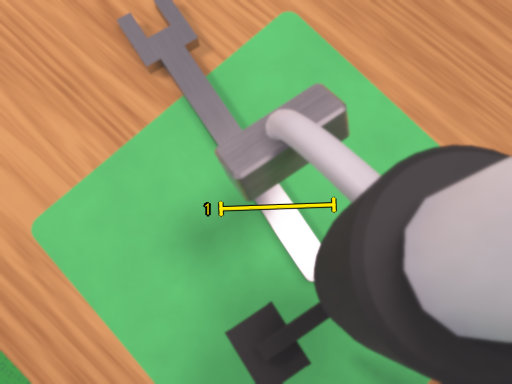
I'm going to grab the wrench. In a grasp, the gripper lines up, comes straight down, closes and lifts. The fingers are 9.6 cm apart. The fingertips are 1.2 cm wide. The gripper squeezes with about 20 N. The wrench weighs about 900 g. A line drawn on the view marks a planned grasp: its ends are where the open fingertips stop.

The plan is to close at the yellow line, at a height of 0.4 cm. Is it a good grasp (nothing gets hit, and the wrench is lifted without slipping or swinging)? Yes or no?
No
